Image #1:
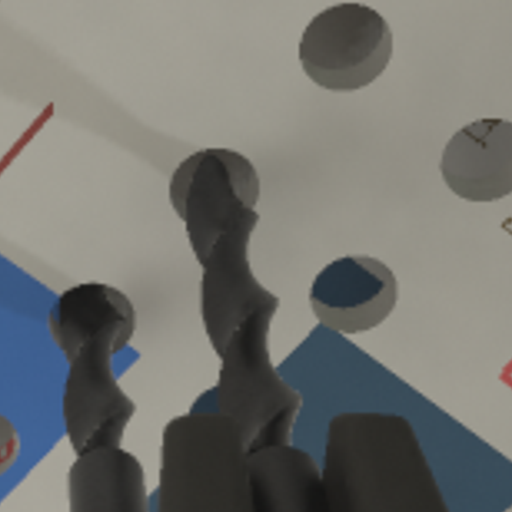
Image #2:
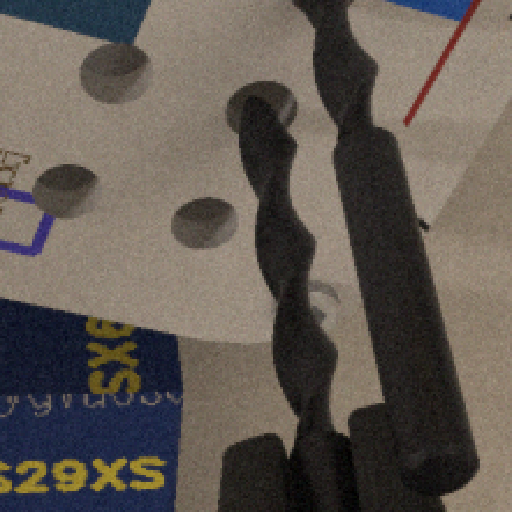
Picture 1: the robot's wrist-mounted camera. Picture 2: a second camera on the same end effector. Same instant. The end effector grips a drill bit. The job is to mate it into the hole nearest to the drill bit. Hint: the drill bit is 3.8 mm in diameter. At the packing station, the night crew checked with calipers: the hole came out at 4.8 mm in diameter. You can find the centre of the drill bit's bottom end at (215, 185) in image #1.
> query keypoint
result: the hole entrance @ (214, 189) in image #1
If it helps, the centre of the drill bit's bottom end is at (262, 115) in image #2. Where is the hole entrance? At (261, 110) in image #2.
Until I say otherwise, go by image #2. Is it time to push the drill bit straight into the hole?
Yes. It's lined up and straight, so slide it straight in.
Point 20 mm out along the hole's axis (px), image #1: (251, 372)
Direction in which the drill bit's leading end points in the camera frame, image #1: [0.00, -0.55, 0.84]
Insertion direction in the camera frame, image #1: [0.00, -0.55, 0.84]
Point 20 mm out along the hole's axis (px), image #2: (299, 322)
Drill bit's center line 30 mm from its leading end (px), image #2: (323, 454)
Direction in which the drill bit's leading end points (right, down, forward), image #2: [-0.05, -0.77, 0.64]
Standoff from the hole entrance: 0.2 mm
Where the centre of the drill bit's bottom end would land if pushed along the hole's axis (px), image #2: (262, 114)
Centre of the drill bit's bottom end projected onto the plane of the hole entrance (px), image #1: (215, 184)

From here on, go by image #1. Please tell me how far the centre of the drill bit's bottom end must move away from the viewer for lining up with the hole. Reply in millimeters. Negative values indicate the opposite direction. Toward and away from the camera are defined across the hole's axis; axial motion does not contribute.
0.3

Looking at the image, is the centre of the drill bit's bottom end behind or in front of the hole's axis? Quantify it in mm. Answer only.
In front, 0.3 mm
